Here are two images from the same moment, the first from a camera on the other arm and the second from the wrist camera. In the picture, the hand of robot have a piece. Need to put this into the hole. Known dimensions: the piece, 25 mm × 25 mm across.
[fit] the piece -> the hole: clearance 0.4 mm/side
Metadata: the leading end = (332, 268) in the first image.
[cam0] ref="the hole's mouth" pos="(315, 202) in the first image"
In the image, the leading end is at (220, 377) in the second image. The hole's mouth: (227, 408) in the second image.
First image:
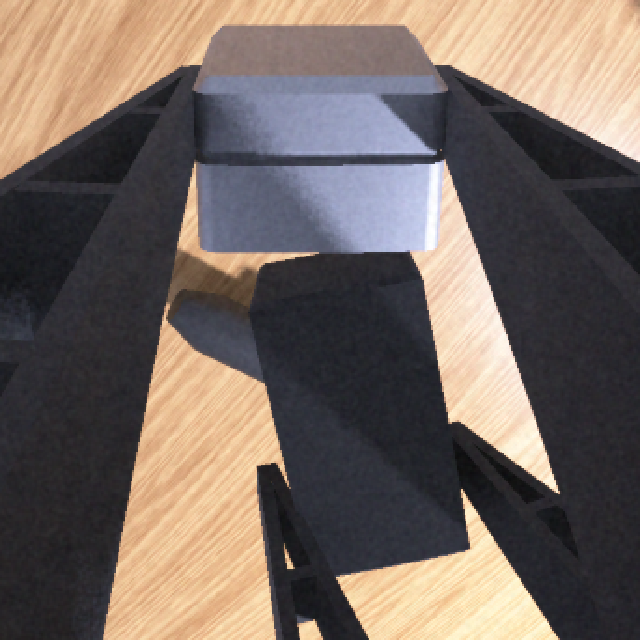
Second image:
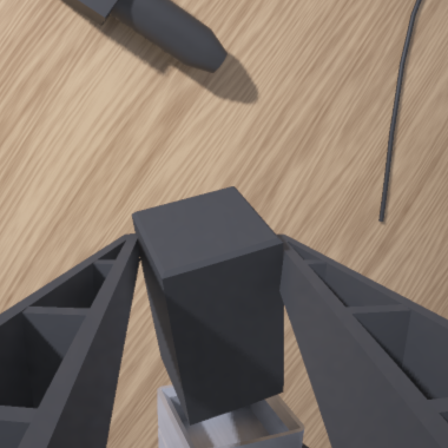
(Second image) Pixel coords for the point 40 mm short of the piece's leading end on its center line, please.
(206, 258)
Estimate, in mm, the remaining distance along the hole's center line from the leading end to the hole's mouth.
11.2 mm
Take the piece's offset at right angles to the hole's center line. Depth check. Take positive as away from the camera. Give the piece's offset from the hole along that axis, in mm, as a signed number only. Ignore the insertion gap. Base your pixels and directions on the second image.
-1.2
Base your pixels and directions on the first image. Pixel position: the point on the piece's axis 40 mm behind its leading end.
(378, 488)
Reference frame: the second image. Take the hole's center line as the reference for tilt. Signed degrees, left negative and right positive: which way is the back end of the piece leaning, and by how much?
-5°
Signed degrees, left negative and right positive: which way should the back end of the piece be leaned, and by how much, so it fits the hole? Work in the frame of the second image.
+5°
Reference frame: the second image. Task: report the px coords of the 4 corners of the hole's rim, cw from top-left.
(169, 391), (252, 377), (290, 425), (197, 445)
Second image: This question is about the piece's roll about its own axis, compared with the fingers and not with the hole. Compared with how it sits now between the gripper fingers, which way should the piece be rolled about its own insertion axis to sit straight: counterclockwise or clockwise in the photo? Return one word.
clockwise
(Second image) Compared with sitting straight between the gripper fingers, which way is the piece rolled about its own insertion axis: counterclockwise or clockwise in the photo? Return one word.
counterclockwise
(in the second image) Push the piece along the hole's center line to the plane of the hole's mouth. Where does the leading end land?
(218, 410)
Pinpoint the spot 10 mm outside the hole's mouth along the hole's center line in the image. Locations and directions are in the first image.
(315, 260)
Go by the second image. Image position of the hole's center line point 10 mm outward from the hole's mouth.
(229, 378)
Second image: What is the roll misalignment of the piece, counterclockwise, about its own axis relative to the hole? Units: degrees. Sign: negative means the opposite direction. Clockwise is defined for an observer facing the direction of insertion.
0
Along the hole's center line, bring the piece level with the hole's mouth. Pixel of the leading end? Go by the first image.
(333, 203)
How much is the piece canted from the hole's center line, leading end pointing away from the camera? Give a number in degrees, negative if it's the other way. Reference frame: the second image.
18
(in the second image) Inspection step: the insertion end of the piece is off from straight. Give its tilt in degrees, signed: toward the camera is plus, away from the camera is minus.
-18°
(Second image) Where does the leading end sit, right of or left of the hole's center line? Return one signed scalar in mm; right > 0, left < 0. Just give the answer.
-2.4
